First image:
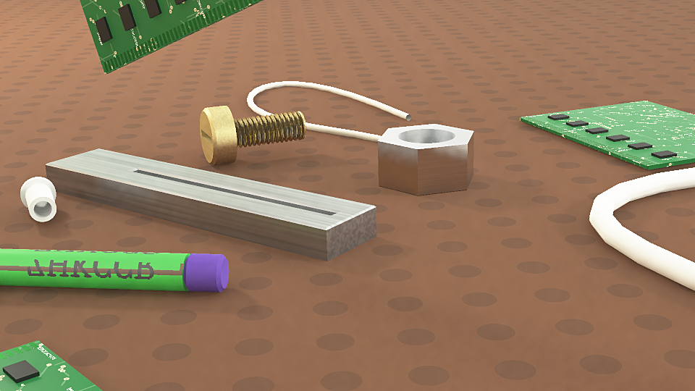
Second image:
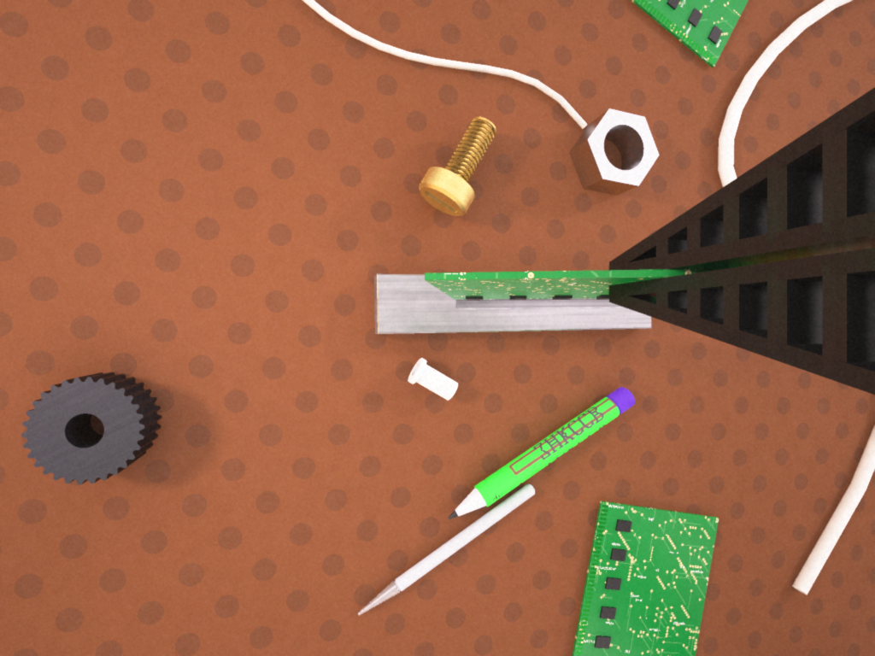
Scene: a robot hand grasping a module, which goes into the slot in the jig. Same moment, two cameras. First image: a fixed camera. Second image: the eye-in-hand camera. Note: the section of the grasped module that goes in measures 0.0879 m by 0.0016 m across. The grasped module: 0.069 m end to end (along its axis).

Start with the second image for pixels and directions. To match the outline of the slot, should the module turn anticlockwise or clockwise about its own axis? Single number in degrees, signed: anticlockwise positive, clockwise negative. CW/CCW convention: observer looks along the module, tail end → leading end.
+1
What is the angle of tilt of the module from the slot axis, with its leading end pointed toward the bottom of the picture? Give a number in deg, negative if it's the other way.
+3
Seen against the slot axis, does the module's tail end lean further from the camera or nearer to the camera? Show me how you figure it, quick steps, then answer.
If it were straight, the module would be seen about 30° from end-on
It's seen about 10° from end-on
Its tail end leans 30 - 10 = 20° nearer to the camera, so its leading end points further from the camera
So: nearer
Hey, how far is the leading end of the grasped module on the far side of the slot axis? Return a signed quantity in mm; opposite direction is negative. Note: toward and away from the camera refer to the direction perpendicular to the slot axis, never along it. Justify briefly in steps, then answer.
The second image: leading end at (580, 296), slot at (553, 303)
The first image: leading end at (183, 37), slot at (226, 189)
Let g be the gap along the axis, d the offset away from the second image's camera, and s the offset downward in the second image
s ≈ -1.6 mm
In the second image it looks 9.4 mm out along the axis: 0.46 g + 0.89 d + 0.01 s = 9.4
In the first image it looks 49.7 mm out along the axis: 0.96 g - 0.19 d - 0.23 s = 49.7
Solving: g = 48.5 mm, d = -14.5 mm
So: -14.5
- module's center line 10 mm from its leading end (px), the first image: (173, 7)
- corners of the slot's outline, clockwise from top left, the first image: (130, 170), (138, 168), (337, 211), (329, 214)
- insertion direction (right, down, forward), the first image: [0.03, 0.95, 0.31]
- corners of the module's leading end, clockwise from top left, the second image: (460, 294), (708, 292), (708, 297), (460, 299)
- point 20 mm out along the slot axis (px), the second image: (575, 300)
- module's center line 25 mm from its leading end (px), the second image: (594, 290)
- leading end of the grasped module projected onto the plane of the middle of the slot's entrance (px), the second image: (523, 303)
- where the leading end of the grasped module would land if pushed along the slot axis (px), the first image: (195, 182)
